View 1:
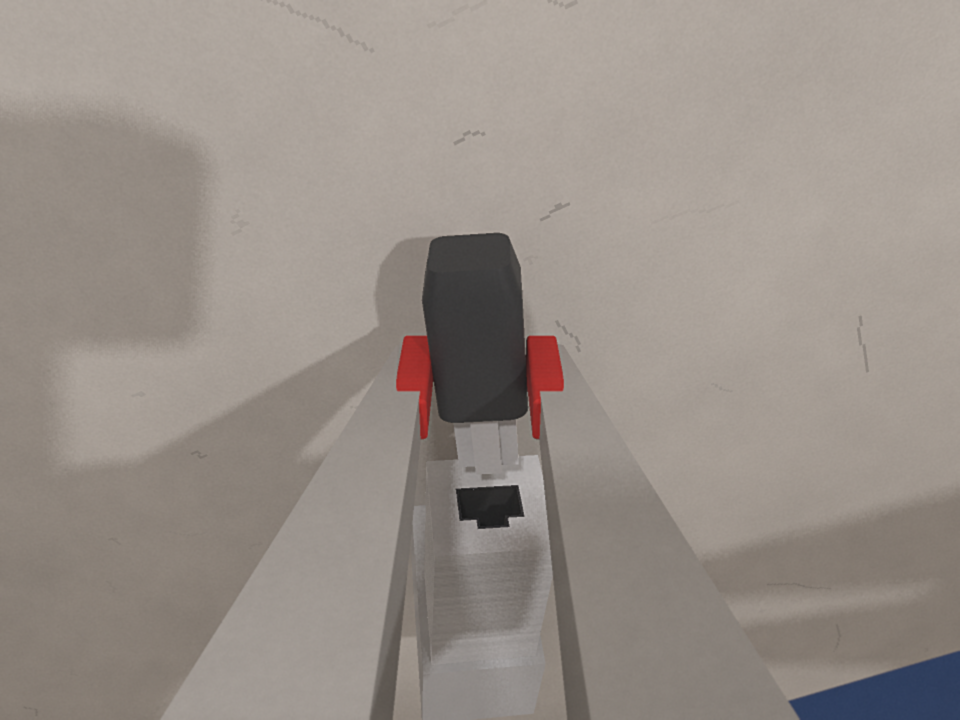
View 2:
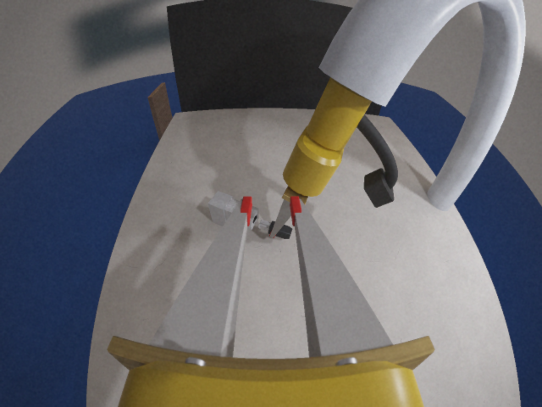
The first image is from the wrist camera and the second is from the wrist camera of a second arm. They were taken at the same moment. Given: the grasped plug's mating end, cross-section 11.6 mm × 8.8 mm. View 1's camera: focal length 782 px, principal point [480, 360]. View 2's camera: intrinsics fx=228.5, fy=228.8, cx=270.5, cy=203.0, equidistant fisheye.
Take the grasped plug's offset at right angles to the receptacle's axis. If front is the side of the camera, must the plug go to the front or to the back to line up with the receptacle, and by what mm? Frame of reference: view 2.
To the front, 5 mm.

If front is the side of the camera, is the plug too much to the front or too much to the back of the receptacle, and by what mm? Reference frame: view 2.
Too much to the back, 5 mm.

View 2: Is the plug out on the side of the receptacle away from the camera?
Yes

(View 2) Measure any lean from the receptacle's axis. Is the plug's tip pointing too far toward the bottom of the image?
Yes

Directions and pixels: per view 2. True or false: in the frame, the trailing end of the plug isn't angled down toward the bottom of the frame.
True

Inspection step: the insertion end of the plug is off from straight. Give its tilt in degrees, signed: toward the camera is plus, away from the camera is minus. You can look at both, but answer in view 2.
8.4°

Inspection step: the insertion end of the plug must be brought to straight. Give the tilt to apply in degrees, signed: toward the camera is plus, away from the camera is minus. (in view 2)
-8.4°

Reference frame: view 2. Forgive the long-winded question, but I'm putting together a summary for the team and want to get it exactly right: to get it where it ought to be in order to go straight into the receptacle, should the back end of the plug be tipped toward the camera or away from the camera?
Toward

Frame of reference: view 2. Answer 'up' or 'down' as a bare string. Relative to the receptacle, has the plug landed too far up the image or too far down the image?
down

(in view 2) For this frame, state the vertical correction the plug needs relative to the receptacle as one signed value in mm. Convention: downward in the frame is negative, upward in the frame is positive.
+3 mm

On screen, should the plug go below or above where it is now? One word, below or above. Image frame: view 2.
above
